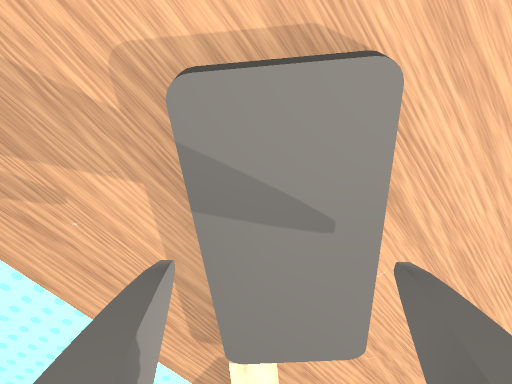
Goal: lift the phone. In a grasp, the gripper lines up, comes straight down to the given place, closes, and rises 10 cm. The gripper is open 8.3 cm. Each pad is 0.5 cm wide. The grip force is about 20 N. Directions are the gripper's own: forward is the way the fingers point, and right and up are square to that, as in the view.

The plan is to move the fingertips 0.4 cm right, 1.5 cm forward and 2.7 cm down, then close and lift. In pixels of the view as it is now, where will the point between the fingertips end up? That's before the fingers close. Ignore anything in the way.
[287, 283]

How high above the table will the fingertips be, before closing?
0.6 cm

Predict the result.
It's held firmly, and lifts cleanly.

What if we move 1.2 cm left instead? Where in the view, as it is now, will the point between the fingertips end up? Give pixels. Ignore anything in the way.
[251, 264]

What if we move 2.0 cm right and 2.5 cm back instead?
[354, 323]

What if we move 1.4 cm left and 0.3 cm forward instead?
[247, 259]

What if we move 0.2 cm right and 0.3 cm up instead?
[290, 259]

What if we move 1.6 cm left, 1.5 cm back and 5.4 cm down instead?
[242, 382]

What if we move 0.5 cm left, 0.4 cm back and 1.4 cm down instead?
[269, 298]
